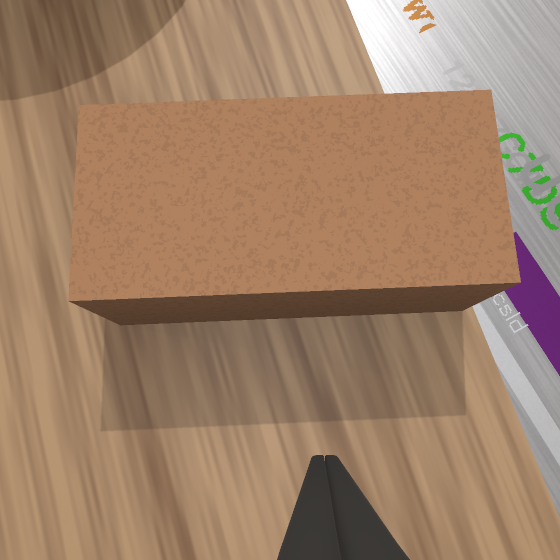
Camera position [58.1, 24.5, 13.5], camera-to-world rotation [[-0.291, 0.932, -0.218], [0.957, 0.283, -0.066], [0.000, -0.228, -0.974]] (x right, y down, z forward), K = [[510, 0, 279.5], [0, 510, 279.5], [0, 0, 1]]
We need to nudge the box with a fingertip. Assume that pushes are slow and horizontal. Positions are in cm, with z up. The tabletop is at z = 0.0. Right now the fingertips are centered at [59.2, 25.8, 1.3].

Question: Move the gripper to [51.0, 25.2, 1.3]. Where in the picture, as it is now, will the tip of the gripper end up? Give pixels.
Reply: [385, 140]

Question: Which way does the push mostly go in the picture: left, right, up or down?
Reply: up

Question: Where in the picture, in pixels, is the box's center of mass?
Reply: [289, 218]

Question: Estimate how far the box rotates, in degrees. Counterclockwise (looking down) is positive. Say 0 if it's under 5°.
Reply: 44
